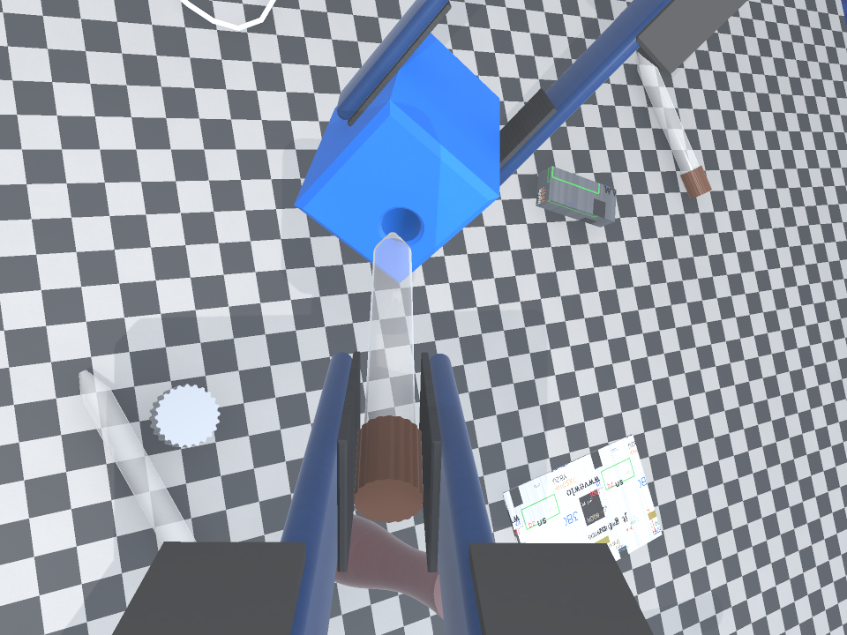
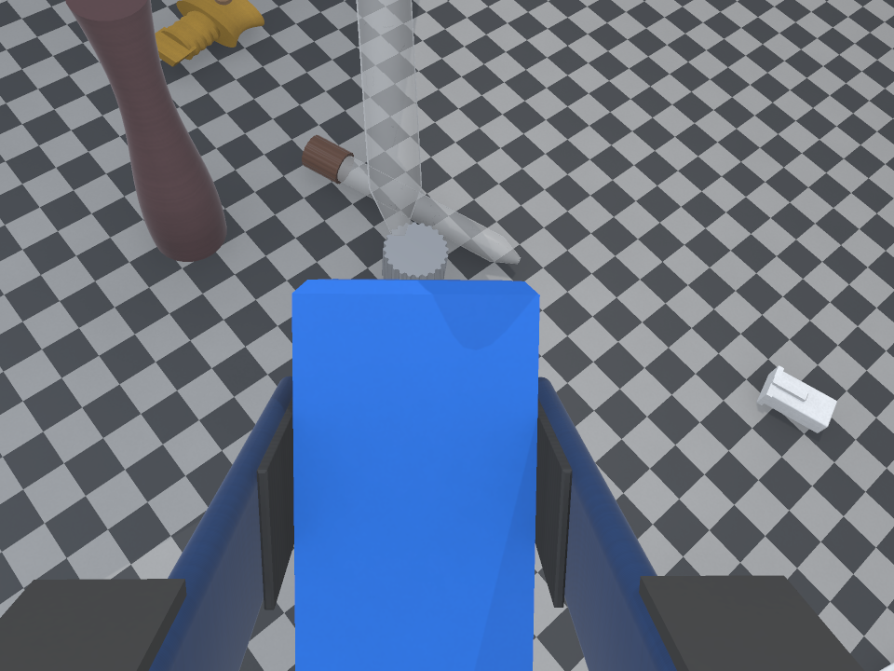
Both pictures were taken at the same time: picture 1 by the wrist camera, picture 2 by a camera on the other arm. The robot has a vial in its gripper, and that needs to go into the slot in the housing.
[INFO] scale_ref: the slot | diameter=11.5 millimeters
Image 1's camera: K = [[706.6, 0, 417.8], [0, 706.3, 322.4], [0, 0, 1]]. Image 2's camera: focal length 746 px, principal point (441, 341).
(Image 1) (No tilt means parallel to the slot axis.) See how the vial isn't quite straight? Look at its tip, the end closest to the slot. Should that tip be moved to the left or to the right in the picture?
Right
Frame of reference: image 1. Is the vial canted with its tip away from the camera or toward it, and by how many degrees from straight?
Tip away from the camera, 3°
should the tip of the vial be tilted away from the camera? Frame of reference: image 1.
no
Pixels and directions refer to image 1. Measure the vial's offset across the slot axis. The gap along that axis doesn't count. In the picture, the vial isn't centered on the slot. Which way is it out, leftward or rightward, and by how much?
Leftward, 1.7 mm
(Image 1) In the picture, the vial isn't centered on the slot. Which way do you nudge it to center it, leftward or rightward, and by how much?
Rightward, 1.7 mm
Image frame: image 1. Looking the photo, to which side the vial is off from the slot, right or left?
Left
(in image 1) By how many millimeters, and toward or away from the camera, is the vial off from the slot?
2.3 mm toward the camera.
